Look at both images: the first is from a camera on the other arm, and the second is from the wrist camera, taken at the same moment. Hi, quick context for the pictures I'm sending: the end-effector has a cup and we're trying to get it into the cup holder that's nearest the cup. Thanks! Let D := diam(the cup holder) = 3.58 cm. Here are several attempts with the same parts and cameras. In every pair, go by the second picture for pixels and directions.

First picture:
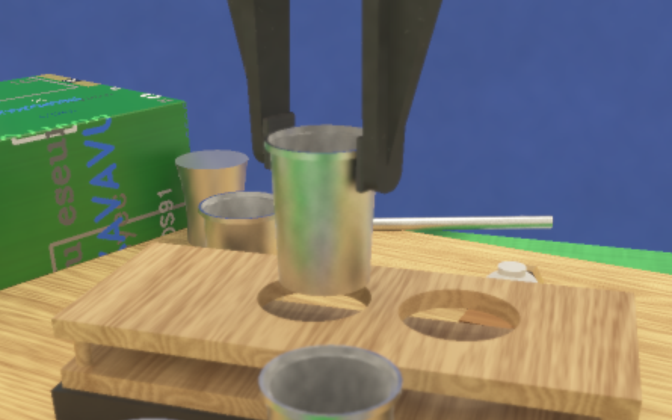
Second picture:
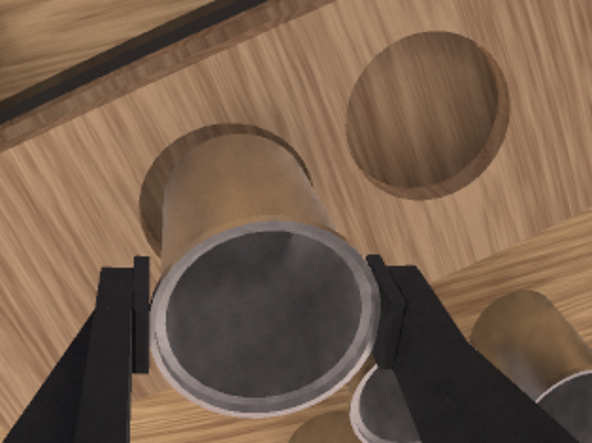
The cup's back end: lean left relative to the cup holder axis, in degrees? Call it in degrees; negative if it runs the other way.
0

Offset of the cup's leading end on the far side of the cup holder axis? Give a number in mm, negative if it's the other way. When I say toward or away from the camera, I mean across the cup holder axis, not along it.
-3.1

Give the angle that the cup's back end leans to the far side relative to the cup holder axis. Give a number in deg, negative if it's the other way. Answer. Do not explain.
0

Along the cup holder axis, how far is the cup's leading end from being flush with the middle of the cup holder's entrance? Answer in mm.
5.6 mm

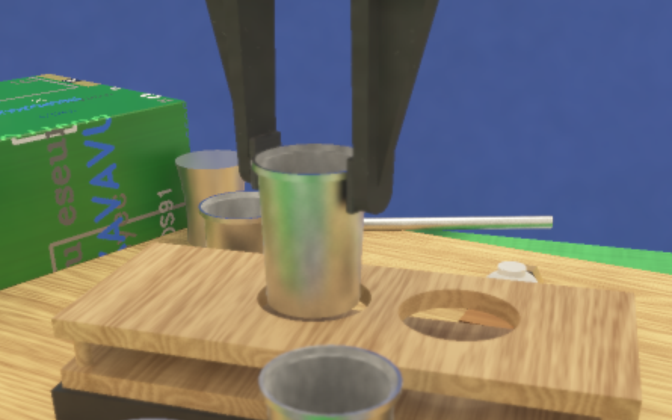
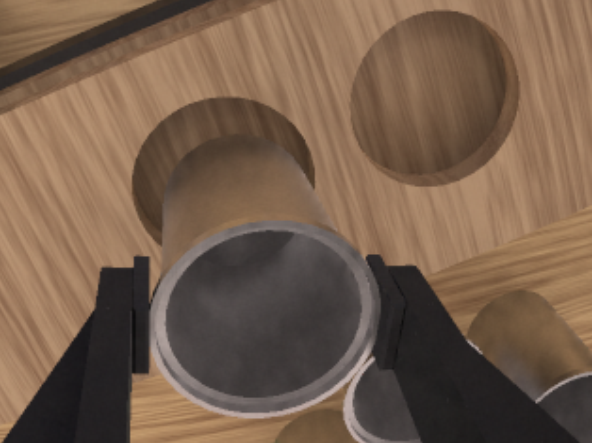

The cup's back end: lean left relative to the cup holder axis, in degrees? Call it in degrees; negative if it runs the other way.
0

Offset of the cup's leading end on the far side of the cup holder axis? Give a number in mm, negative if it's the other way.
3.7

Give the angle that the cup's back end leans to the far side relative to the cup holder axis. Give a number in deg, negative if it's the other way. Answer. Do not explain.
0

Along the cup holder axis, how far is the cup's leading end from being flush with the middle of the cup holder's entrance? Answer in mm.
1.4 mm

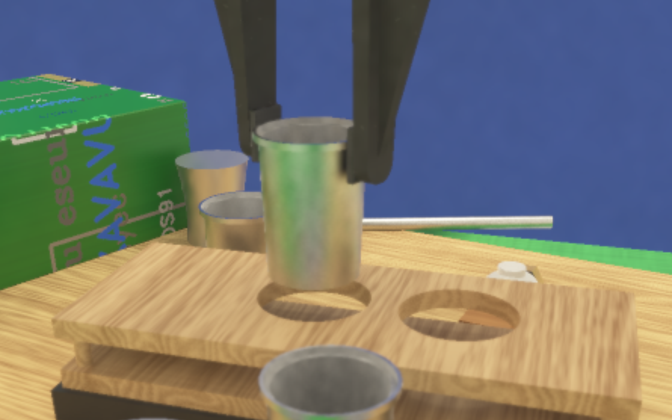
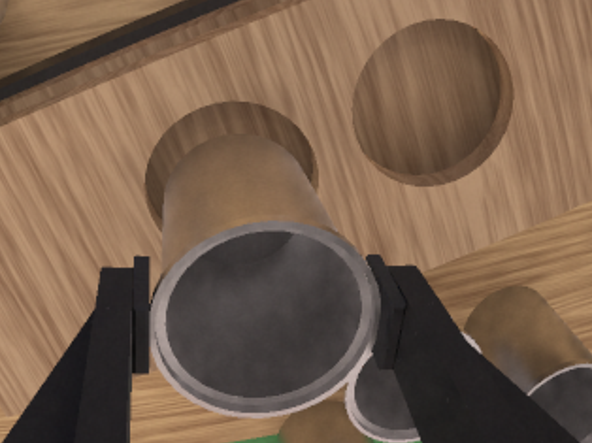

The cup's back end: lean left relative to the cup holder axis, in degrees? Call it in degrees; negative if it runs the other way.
0

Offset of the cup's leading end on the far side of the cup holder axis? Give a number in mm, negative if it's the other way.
0.0

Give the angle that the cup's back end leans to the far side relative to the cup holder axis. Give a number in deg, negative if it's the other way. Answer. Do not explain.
0

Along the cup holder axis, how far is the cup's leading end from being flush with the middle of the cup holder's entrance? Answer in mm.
8.5 mm
